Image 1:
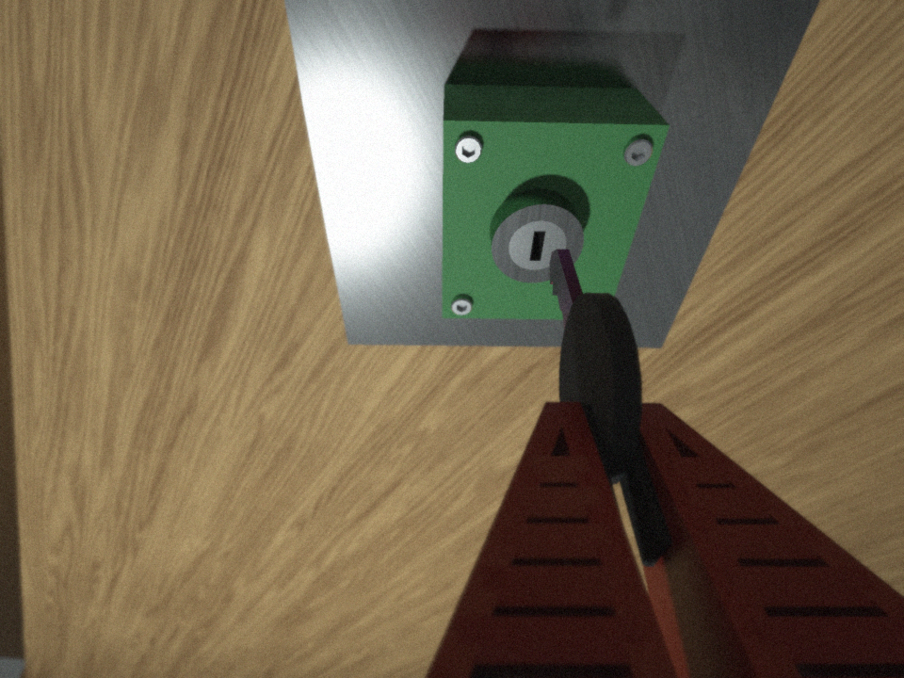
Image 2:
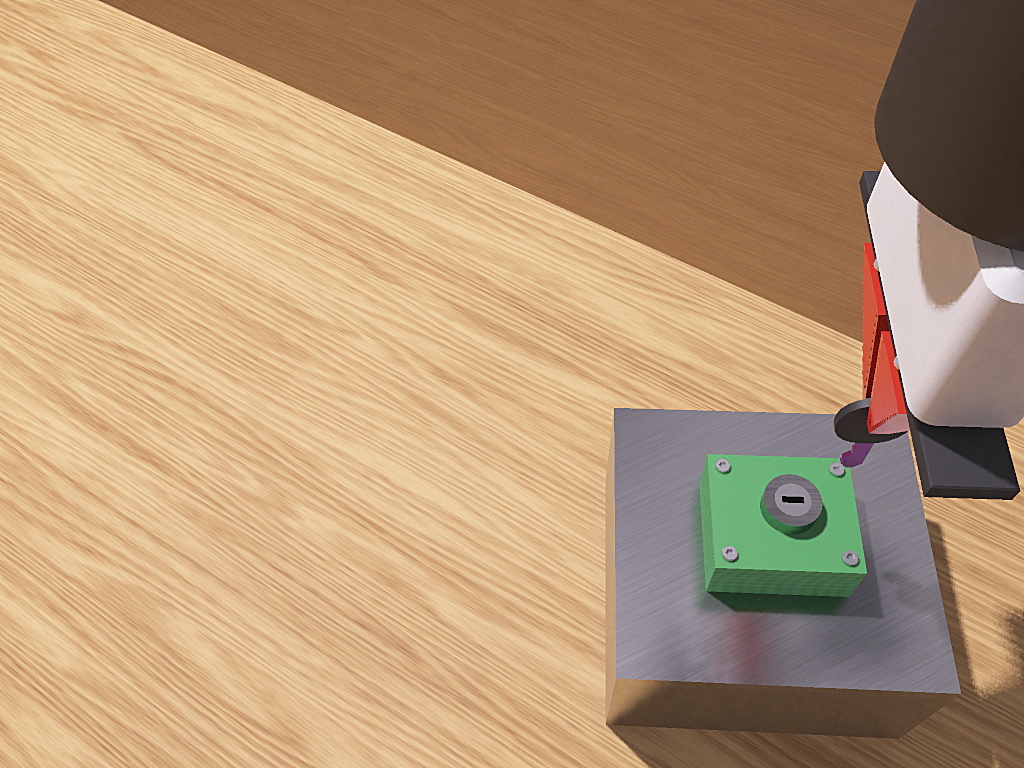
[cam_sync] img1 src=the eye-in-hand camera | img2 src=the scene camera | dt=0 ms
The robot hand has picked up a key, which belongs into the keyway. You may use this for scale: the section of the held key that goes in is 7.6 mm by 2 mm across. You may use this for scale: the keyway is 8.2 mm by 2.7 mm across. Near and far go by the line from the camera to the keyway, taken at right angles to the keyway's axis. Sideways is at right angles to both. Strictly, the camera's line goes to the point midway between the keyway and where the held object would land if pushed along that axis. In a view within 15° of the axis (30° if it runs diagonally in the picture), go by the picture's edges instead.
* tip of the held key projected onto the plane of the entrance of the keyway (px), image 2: x=830, y=496
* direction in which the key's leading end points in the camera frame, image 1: [-0.01, -0.69, 0.72]
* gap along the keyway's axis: 25.3 mm
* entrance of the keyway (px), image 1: x=537, y=246
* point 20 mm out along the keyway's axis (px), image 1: x=550, y=300
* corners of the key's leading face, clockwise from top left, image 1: x=551, y=252, x=563, y=252, x=560, y=262, x=549, y=262
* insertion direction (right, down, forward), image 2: [0.03, 0.54, 0.84]
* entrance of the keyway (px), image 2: x=793, y=499
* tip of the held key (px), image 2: x=848, y=464
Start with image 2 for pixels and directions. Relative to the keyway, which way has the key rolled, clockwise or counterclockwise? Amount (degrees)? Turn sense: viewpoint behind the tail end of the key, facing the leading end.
0°
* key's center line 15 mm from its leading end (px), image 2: x=860, y=444
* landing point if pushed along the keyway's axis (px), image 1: x=537, y=190
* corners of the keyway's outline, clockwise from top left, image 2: x=781, y=496, x=803, y=496, x=804, y=503, x=782, y=502
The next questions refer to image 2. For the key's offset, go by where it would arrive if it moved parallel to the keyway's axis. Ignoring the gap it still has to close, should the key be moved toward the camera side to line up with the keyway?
Yes
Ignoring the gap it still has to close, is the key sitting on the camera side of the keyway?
No
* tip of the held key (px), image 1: x=556, y=257
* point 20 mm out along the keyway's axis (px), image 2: x=805, y=475
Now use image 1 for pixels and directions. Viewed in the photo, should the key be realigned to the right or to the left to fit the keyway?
Left
